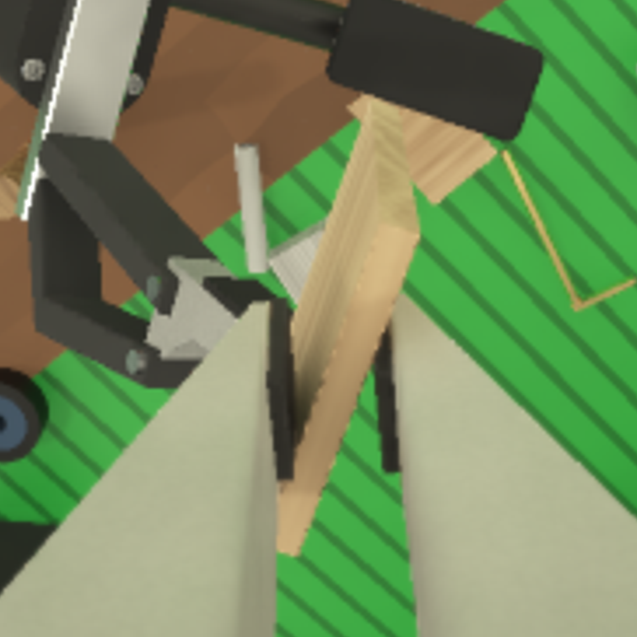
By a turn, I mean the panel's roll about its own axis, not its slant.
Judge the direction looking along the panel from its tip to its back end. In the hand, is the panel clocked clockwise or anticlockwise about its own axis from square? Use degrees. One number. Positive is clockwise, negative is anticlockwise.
-23.2
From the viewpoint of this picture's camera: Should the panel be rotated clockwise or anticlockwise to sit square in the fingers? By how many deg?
anticlockwise, 23.2 deg
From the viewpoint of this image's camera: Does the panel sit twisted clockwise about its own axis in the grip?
yes
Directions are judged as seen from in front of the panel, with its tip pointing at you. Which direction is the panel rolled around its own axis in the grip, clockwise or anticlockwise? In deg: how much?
anticlockwise, 23.2 deg
